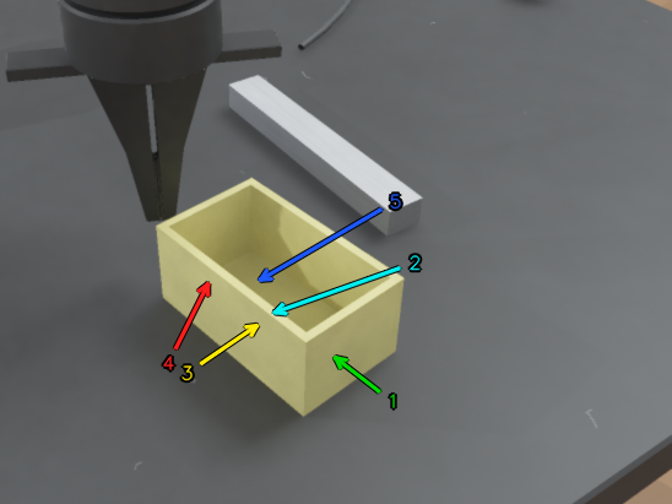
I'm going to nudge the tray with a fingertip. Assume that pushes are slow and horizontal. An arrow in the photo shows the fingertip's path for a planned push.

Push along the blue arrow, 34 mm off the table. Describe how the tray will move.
It slides along with almost no turn.
